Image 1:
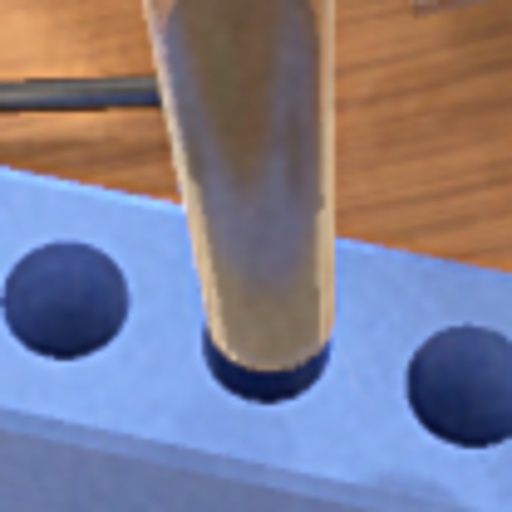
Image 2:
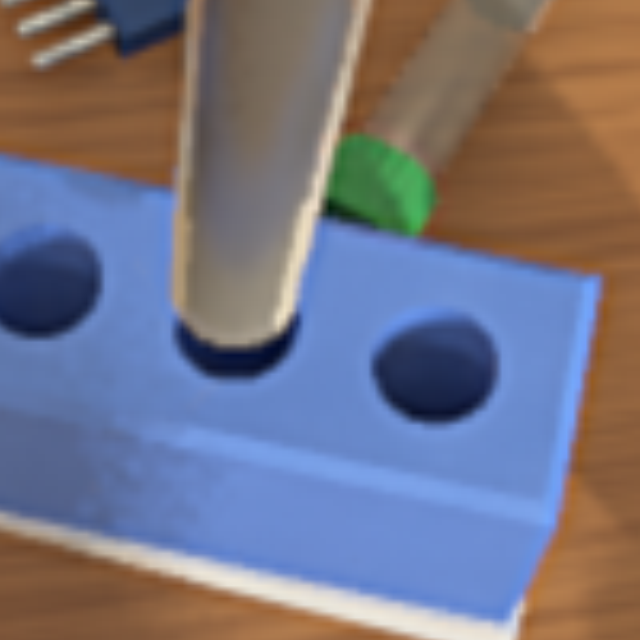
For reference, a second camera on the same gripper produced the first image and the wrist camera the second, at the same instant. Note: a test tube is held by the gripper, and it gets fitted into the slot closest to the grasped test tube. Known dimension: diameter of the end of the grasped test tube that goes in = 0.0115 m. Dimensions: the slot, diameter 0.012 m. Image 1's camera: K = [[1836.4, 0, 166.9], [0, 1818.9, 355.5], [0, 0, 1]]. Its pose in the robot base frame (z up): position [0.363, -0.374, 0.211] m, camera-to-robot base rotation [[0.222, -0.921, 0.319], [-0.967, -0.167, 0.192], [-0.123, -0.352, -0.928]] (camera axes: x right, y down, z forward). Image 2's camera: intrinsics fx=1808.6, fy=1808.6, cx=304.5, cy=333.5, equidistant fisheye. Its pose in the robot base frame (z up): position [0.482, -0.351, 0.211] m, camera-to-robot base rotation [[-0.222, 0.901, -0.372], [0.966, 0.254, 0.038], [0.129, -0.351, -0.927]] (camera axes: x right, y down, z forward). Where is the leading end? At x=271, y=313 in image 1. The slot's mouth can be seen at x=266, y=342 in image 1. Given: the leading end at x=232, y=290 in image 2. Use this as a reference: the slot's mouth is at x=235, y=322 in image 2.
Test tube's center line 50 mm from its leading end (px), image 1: x=240, y=22
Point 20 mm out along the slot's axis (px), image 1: x=279, y=261
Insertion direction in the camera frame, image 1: [0.00, 0.33, 0.94]
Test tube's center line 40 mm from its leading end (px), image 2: x=267, y=70
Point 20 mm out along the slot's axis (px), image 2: x=227, y=229
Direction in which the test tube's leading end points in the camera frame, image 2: [-0.10, 0.36, 0.93]
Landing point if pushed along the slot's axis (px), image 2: x=235, y=322
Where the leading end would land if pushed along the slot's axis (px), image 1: x=266, y=342

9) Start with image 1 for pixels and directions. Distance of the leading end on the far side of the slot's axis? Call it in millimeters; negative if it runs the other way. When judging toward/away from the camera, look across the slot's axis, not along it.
0.0

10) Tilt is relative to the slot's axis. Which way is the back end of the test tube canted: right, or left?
It's canted left.

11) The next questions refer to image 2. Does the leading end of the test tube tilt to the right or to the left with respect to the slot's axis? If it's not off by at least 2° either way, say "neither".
Left

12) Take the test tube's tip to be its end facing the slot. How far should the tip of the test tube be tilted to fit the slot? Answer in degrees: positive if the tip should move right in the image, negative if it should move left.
+5°
